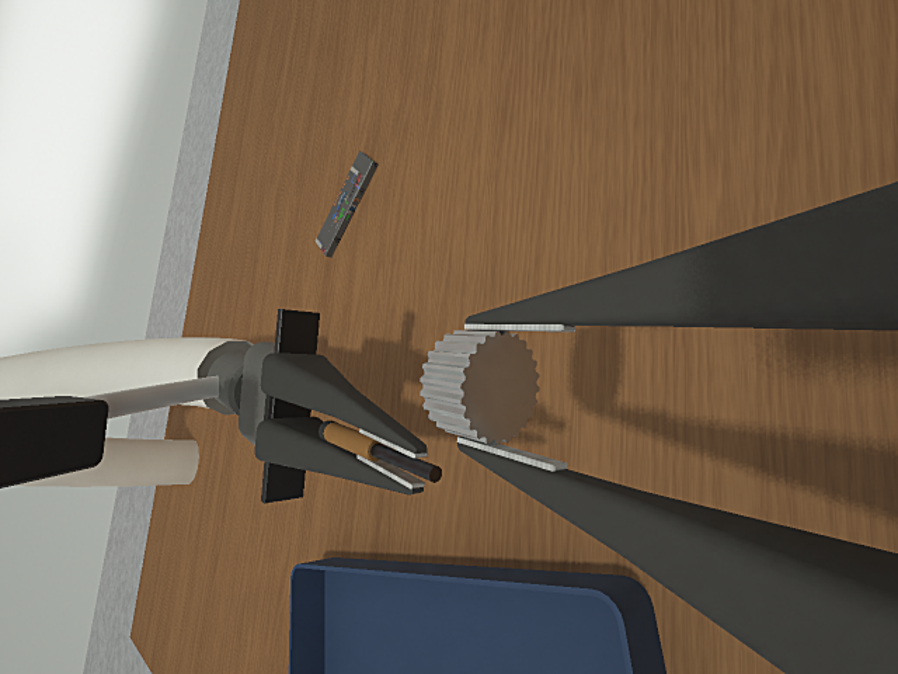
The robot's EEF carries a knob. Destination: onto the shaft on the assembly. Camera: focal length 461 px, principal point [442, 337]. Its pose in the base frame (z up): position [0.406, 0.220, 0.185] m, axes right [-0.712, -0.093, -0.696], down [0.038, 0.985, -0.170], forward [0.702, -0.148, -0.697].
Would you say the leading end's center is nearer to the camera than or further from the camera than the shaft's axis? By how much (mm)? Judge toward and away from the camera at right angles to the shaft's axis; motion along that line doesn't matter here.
0 mm
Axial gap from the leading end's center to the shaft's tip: 0 mm

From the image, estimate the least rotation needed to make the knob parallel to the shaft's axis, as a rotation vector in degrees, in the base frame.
[0, 0, 0]

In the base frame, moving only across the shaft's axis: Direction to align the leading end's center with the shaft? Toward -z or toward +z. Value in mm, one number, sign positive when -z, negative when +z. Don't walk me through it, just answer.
-5
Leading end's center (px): [461, 381]
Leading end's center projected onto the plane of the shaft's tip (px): [460, 381]

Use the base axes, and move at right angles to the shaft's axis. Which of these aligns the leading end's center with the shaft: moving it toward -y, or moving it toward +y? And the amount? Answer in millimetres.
31 mm +y
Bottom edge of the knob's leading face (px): [449, 428]
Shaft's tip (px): [435, 474]

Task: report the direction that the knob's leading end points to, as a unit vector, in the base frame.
[0.99, -0.08, -0.09]
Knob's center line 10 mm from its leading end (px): [481, 384]
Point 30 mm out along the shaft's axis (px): [502, 501]
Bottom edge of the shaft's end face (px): [433, 482]

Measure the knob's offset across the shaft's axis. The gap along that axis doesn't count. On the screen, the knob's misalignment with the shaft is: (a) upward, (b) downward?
(a) upward

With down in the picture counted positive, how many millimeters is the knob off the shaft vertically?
-32 mm

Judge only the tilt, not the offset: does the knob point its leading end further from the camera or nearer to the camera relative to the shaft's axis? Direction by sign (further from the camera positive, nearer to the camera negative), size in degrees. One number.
0
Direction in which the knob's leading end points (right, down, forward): [-0.63, -0.02, 0.77]
